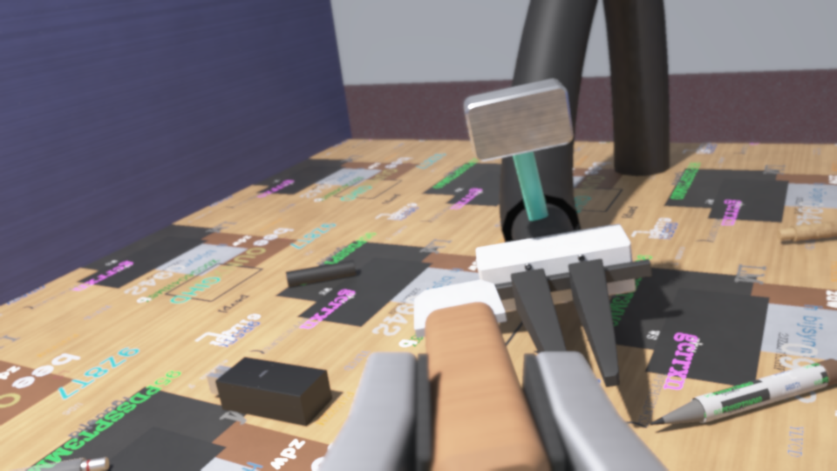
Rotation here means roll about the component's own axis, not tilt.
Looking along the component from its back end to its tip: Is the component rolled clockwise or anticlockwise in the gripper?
anticlockwise
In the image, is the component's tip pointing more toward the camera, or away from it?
away
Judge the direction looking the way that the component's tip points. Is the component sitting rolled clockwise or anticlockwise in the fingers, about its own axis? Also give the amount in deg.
11.2° anticlockwise
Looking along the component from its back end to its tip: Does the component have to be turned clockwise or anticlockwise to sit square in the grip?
clockwise
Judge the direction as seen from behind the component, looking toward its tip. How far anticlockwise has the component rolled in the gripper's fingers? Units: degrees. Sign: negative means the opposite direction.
11.2
